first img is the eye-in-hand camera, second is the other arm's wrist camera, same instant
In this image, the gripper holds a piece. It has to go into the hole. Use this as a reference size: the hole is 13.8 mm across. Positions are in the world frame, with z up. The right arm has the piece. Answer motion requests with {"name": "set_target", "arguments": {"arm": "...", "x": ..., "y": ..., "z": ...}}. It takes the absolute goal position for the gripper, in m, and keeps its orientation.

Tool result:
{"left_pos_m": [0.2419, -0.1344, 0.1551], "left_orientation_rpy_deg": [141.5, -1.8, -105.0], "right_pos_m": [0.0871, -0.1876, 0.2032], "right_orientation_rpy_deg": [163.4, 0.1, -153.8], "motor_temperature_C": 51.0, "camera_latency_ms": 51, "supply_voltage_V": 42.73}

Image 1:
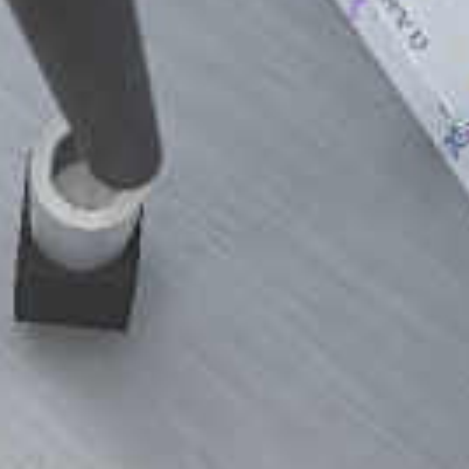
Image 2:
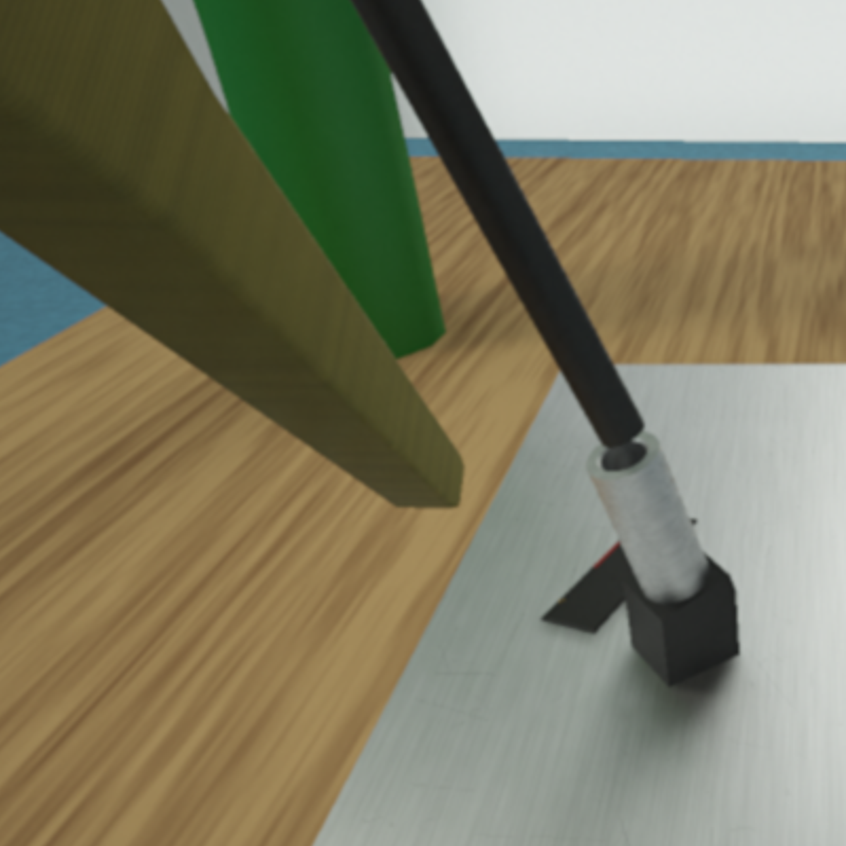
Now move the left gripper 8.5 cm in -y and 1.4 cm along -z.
{"name": "set_target", "arguments": {"arm": "left", "x": 0.2419, "y": -0.2194, "z": 0.1411}}
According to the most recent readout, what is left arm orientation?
[141.5, -1.8, -105.0]
